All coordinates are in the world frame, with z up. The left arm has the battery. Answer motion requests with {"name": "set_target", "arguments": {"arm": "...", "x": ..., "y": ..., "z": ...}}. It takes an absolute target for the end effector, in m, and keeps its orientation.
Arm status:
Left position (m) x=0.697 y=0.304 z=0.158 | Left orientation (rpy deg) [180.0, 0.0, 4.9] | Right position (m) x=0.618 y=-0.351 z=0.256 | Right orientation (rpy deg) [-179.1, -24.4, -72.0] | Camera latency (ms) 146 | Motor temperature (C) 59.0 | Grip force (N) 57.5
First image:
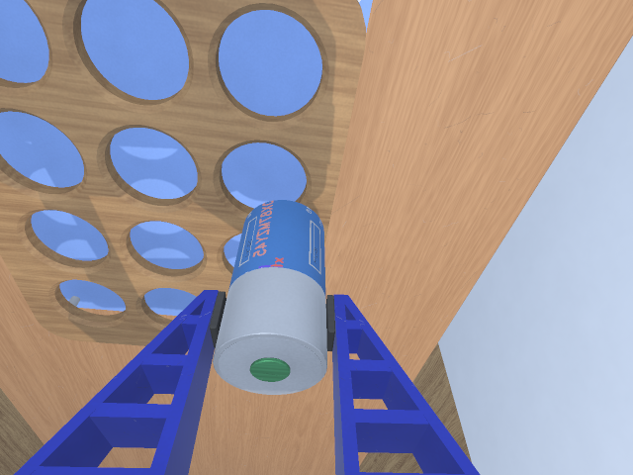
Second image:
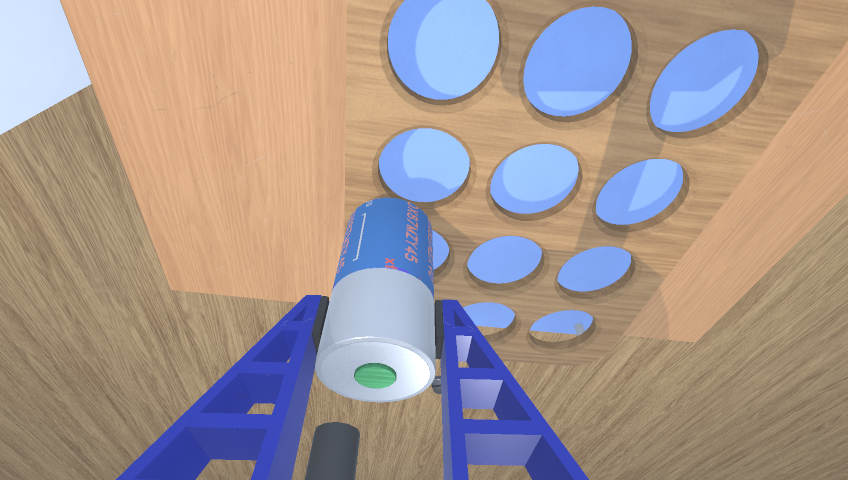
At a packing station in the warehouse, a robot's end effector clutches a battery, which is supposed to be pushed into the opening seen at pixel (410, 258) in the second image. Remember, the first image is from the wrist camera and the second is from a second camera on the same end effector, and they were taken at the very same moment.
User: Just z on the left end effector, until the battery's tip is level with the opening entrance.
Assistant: {"name": "set_target", "arguments": {"arm": "left", "x": 0.697, "y": 0.304, "z": 0.153}}
